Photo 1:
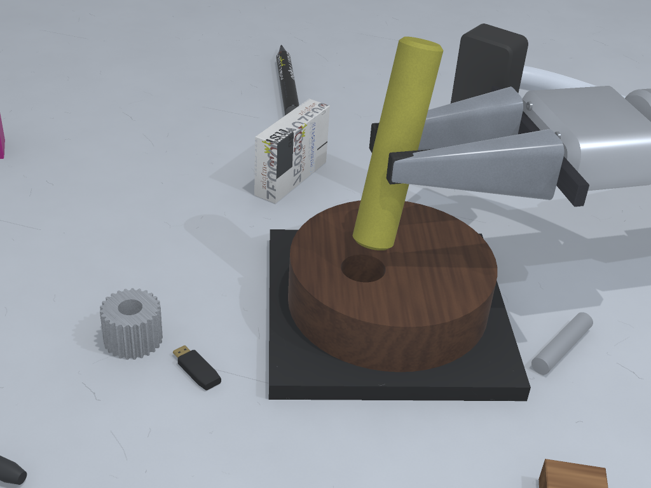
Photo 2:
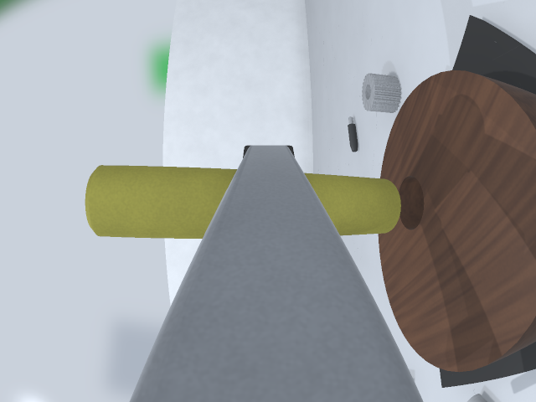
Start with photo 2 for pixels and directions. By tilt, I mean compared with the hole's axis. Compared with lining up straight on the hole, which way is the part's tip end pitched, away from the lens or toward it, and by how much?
Away from the lens, 17°

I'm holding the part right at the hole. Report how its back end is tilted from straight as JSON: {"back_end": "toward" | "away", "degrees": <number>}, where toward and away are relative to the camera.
{"back_end": "toward", "degrees": 17}

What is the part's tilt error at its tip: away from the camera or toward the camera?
The tip is off by 17° away from the camera.

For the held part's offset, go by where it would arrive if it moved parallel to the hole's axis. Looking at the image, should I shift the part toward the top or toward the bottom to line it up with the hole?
Shift it toward the top of the image.

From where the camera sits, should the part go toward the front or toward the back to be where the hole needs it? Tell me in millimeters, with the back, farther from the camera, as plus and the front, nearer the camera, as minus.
+4.7 mm

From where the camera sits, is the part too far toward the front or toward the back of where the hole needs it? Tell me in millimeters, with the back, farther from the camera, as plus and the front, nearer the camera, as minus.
-4.7 mm
